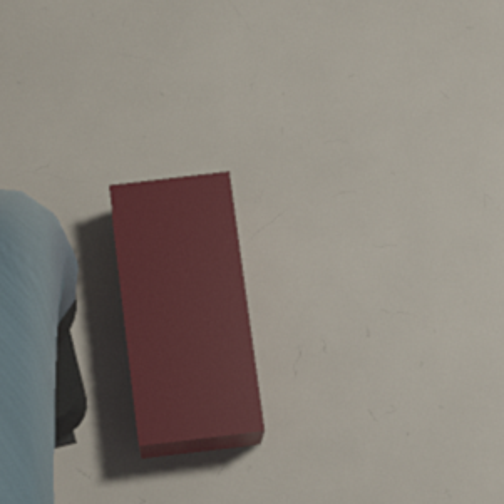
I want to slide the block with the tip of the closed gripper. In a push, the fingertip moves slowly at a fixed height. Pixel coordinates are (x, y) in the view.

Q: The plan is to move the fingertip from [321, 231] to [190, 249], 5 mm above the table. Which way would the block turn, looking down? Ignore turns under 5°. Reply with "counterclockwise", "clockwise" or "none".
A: counterclockwise
